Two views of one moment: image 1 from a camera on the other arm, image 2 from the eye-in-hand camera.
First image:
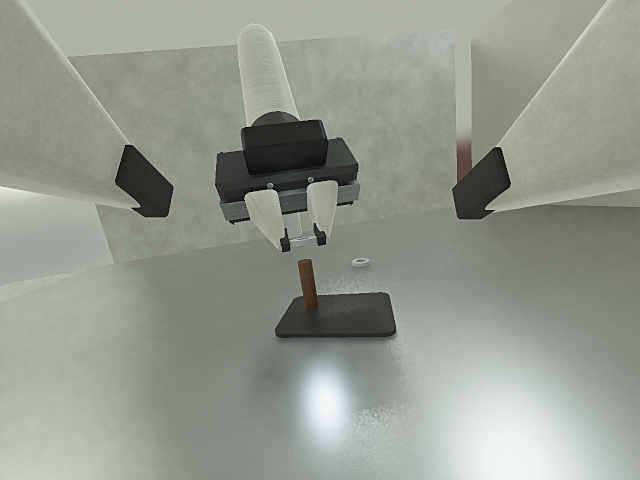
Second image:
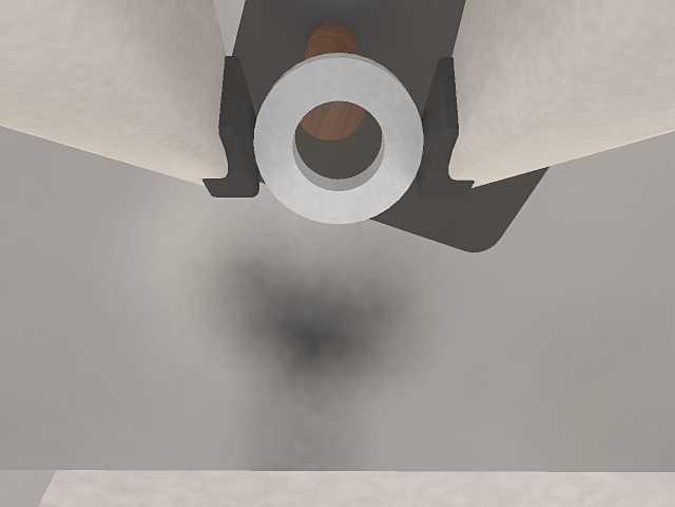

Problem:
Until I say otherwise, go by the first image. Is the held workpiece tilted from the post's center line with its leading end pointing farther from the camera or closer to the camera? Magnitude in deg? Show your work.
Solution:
If it were straight, the held workpiece would be seen about 78° from end-on
It's seen about 83° from end-on
Its rear end leans 83 - 78 = 5° farther from the camera, so its leading end points closer to the camera
Answer: 5 degrees closer
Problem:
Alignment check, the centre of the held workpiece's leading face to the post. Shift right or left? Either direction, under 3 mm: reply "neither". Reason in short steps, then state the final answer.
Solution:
Leading end at (303, 244), post at (304, 261)
Gap along the axis ≈ 13.0 mm
Pushed straight on, it lands at (306, 260)
Its miss has a component of 1.7 px right
Scale that way ≈ 1.31 px/mm
Offset = 1.7 / 1.31 = 1.3 mm
Answer: neither
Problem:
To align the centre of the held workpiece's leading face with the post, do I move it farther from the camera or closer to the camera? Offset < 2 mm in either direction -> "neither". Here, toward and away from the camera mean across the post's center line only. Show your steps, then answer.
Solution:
The first image: leading end at (303, 244), post at (304, 261)
The second image: leading end at (338, 138), post at (329, 106)
Let g be the gap along the axis, d the offset away from the first image's camera, and s the offset to the right in the first image
s ≈ 1.3 mm
In the first image it looks 12.6 mm out along the axis: 0.96 g + 0.27 d = 12.6
In the second image it looks 3.9 mm out along the axis: 0.31 g - 0.95 d + 0.03 s = 3.9
Solving: g = 13.1 mm, d = 0.2 mm
Answer: neither
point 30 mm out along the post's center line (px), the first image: (298, 222)
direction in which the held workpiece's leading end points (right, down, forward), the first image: [0.15, 0.98, 0.13]
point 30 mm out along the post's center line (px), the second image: (325, 200)
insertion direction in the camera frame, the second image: [0.00, -0.57, 0.82]
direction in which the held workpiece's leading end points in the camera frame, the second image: [0.00, -0.50, 0.87]
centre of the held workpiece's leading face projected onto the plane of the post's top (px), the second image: (338, 106)
